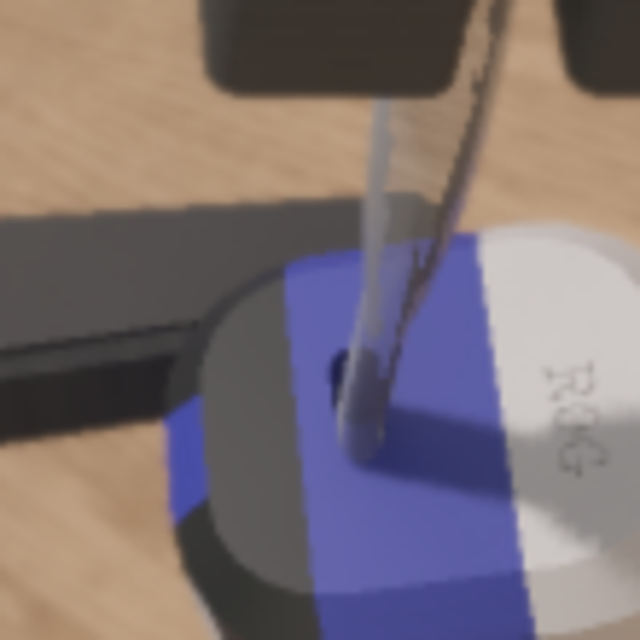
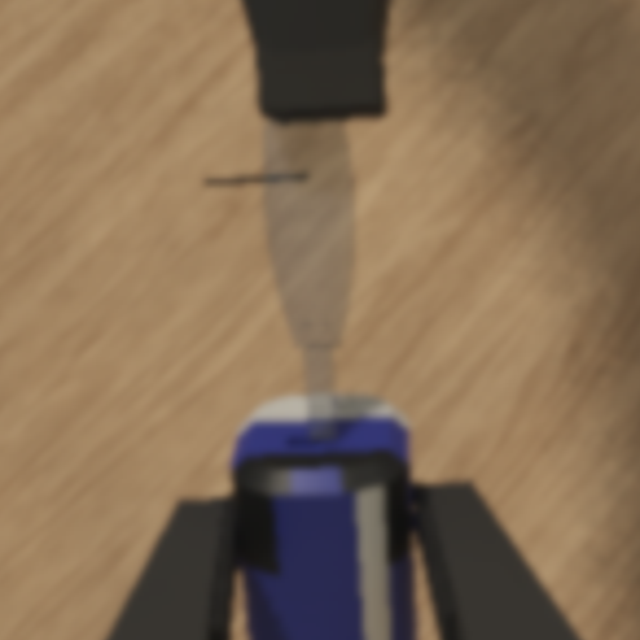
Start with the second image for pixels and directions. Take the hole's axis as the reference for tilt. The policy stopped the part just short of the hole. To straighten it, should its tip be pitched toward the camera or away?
Its tip should be pitched away from the camera.

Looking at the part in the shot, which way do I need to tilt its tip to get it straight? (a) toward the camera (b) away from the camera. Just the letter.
b

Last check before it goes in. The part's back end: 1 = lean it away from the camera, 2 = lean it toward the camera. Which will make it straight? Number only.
2

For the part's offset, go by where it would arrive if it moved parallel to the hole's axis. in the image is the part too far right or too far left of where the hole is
too far right

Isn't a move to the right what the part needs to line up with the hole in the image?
No
